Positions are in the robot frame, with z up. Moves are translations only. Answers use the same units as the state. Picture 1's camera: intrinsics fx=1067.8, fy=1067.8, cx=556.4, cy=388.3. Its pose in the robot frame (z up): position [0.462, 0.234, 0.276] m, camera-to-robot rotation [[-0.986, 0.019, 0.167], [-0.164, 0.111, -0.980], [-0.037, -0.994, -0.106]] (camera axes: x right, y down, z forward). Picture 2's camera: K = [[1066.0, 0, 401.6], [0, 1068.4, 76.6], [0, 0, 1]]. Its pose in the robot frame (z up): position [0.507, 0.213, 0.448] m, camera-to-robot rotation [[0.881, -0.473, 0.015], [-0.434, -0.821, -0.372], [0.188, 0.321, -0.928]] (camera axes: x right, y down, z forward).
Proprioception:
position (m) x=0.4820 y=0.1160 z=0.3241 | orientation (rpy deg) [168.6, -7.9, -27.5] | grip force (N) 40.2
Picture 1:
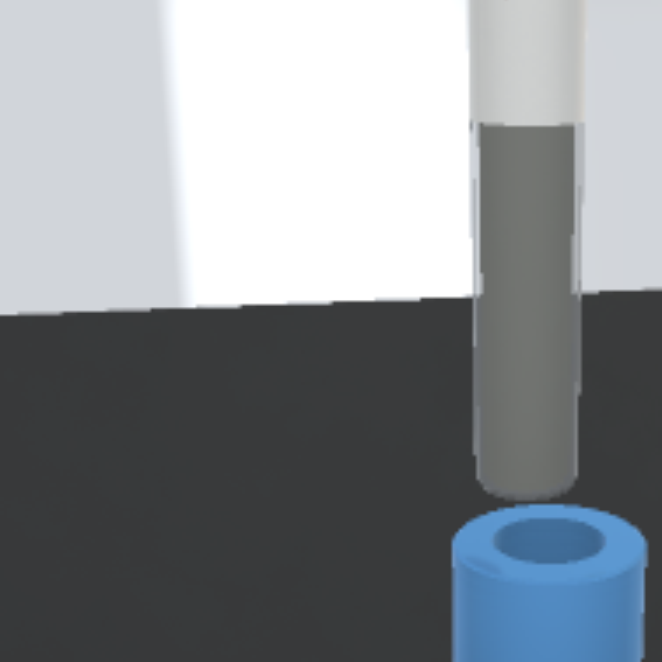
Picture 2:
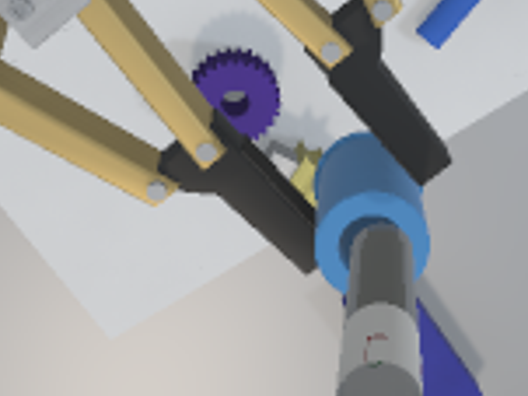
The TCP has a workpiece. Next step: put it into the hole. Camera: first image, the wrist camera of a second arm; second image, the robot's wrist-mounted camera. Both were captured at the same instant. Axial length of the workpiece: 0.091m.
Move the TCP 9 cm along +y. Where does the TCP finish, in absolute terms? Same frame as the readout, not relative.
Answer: x=0.4820 y=0.2060 z=0.3241
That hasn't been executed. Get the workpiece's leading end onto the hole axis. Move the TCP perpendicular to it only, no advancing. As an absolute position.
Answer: x=0.4792 y=0.1146 z=0.3241
